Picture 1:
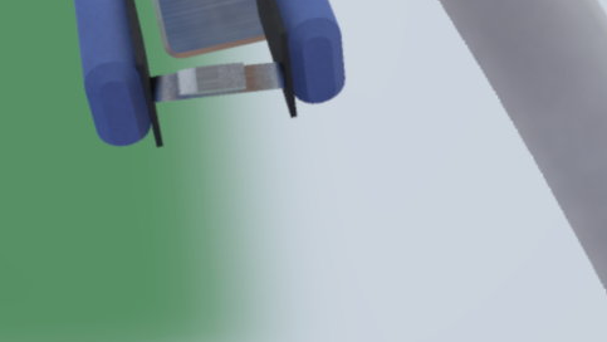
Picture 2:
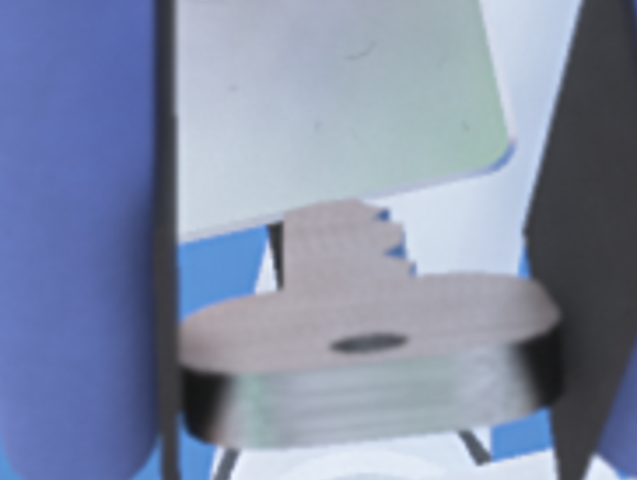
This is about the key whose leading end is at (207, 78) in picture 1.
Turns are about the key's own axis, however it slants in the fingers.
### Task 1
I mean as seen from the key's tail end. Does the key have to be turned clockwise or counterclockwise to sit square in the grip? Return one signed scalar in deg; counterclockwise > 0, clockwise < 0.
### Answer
-6
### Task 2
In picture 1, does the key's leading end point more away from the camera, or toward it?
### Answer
toward
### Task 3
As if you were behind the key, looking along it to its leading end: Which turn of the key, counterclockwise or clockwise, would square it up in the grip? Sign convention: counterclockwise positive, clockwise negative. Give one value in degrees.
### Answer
-6
